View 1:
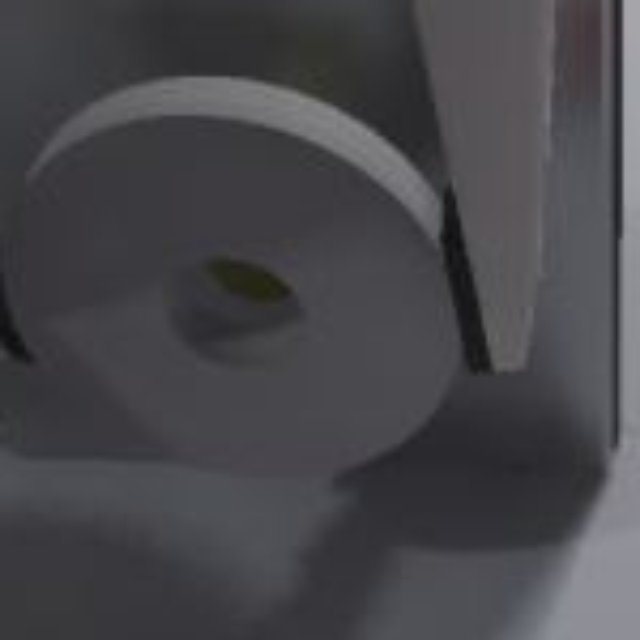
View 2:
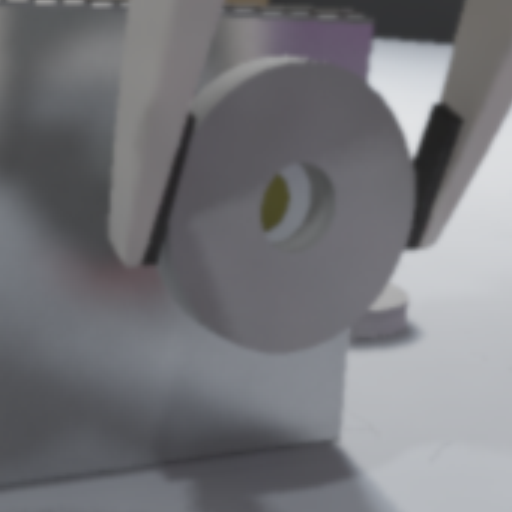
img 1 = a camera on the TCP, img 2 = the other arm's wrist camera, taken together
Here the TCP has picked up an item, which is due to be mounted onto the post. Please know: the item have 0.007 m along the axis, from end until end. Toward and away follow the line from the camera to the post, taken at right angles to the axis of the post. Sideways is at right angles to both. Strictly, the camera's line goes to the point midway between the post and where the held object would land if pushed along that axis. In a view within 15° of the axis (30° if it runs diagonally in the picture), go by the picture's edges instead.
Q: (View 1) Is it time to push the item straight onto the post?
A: Yes. It's lined up and straight, so slide it straight on.
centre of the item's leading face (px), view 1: (249, 273)
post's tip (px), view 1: (255, 261)
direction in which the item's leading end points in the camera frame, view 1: [0.00, -0.71, 0.71]
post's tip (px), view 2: (262, 200)
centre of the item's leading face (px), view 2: (274, 199)
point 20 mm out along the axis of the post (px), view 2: (337, 228)
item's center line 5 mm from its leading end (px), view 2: (292, 206)
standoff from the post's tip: 3.1 mm
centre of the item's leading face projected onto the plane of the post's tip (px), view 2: (263, 195)
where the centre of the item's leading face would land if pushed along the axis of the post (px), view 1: (255, 255)
